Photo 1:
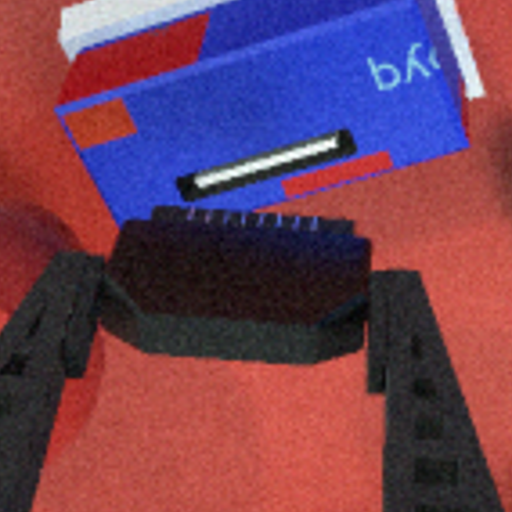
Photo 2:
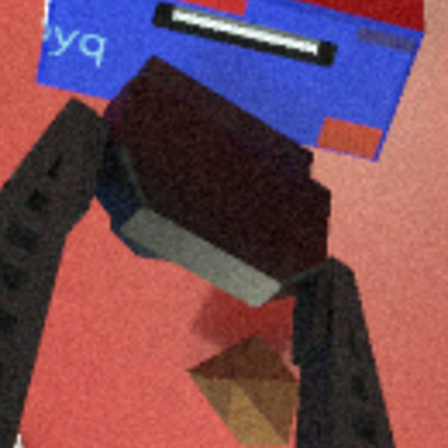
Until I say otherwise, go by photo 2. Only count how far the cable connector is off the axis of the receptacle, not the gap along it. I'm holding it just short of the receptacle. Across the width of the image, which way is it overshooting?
To the left.

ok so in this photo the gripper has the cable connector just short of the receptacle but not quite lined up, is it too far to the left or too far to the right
too far to the left

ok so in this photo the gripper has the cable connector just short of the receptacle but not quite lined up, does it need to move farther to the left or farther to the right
farther to the right

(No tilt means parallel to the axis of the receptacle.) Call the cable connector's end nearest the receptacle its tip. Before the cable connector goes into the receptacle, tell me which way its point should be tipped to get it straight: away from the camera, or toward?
Away

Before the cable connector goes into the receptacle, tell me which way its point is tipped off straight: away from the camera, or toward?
Toward

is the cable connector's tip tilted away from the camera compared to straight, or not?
no

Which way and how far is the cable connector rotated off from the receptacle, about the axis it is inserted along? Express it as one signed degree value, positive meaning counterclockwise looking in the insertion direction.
-23.1°

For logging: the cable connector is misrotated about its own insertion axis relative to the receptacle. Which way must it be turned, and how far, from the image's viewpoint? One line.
counterclockwise 23.1 degrees

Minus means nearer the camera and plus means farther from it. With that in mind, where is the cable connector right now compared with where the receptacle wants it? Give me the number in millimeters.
+1.4 mm

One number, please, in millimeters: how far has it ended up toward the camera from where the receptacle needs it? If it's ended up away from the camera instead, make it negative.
-1.4 mm

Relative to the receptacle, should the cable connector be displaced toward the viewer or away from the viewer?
Toward the viewer
